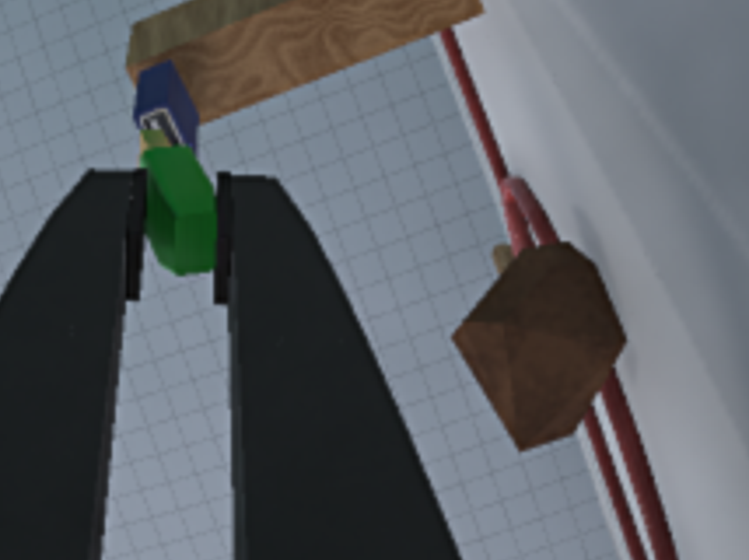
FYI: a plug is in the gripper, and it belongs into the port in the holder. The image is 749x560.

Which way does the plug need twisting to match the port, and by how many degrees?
Counterclockwise, 27°

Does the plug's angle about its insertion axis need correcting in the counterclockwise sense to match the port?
Yes.

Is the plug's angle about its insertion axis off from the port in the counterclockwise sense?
No.

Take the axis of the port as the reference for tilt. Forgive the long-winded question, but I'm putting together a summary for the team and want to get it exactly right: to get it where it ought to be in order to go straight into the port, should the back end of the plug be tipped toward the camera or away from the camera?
Away

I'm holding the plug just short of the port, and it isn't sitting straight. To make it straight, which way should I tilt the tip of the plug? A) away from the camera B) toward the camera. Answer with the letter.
B

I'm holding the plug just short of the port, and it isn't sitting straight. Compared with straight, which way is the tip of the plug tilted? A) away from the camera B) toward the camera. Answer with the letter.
A

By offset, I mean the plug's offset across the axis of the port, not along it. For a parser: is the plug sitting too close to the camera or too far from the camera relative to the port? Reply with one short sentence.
It is too close to the camera.

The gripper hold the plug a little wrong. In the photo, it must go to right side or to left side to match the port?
Right side

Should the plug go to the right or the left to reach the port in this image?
The right

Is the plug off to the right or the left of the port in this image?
The left

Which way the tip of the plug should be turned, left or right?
It should be turned to the right.

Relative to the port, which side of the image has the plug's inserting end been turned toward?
Left
